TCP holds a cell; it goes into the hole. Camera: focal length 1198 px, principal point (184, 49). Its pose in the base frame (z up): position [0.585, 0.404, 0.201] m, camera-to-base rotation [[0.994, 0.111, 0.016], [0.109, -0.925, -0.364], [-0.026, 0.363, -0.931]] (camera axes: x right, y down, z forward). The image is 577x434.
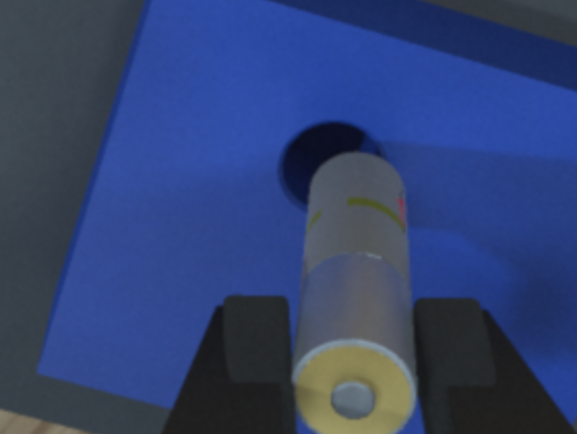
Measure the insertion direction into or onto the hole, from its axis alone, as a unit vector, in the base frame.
[0.00, 0.00, -1.00]
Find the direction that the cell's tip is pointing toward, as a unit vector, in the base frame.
[0.12, 0.00, -0.99]
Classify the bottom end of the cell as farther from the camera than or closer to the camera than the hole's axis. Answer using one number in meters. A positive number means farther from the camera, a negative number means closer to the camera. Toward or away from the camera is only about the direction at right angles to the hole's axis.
0.0023
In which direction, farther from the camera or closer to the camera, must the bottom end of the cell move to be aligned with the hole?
Closer
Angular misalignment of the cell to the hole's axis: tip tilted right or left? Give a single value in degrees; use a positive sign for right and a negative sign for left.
6
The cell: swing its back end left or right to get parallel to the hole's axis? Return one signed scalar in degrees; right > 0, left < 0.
6
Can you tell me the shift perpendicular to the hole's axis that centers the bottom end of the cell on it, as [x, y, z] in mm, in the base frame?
[-3.5, 1.2, 0.0]
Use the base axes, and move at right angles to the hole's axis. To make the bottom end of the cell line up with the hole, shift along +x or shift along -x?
-x
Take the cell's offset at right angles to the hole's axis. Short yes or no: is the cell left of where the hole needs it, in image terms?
No
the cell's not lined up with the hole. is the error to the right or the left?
to the right
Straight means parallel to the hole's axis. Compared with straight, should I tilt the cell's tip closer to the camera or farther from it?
Closer to the camera.
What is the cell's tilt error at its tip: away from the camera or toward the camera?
The tip is off by 3° away from the camera.
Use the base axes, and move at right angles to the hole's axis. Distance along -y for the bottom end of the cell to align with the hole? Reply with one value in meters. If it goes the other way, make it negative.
-0.0012
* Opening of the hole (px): (332, 169)
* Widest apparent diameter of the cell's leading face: 95 px
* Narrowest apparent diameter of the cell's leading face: 84 px
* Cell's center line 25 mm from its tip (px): (355, 280)
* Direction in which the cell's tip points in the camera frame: [0.14, -0.34, 0.93]
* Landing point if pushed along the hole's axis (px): (353, 178)
